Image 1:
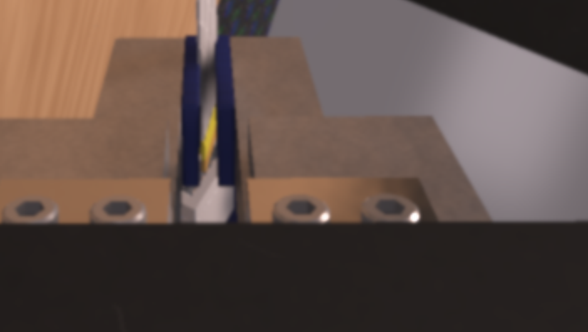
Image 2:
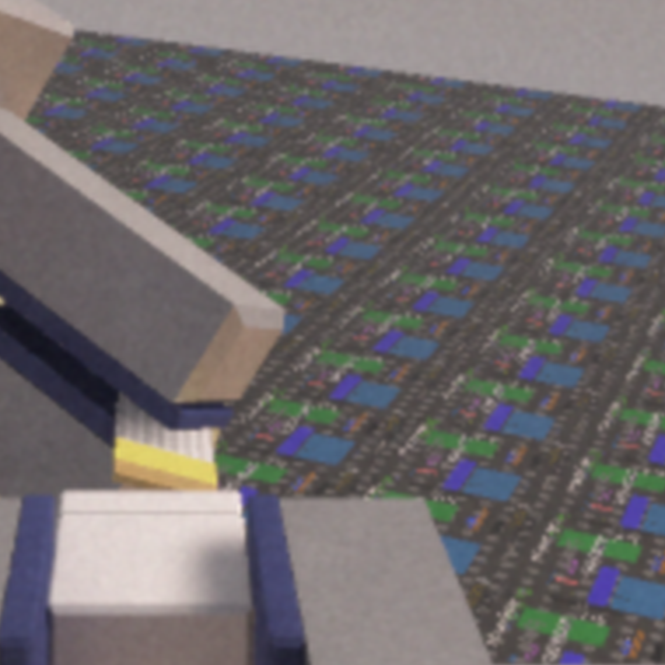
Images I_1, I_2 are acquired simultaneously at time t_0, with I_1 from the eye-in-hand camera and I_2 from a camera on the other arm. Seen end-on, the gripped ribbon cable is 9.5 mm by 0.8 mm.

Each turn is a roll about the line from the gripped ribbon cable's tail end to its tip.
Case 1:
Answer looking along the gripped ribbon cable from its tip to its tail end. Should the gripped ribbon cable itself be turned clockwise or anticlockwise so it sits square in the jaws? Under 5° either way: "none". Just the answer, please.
clockwise
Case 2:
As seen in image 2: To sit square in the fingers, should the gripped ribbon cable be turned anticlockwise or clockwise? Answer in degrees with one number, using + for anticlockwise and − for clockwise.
-15
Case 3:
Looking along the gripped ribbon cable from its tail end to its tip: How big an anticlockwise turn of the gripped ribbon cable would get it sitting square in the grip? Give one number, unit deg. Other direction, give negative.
15
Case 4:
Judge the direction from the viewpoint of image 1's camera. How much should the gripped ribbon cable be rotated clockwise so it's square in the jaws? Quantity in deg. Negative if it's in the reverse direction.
-15
